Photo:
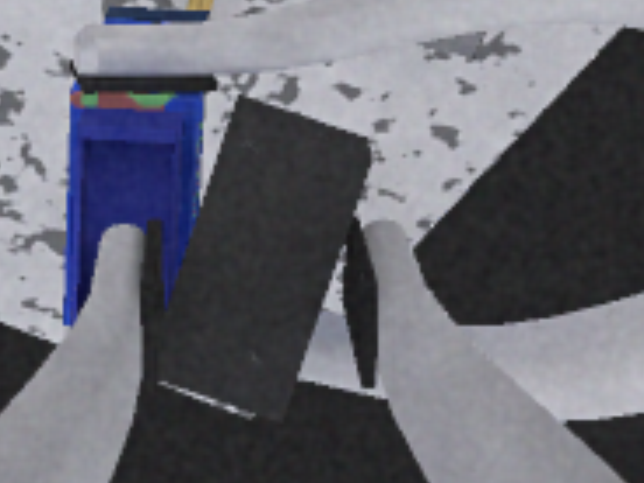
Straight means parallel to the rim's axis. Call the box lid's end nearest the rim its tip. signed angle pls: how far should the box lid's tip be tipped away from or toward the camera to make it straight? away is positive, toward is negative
-5.6°
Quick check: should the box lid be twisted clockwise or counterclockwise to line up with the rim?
counterclockwise
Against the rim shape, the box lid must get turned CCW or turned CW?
CCW
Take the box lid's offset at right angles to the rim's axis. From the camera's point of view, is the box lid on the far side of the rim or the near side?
The near side
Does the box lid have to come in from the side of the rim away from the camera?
No
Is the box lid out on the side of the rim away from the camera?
No
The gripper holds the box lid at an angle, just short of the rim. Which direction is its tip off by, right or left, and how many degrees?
Right, 3.6 degrees
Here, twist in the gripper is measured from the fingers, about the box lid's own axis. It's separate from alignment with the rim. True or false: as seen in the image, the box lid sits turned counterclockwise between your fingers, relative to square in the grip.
False
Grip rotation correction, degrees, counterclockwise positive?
+19.3°
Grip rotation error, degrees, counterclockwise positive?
-19.3°
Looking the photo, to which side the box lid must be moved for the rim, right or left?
Left
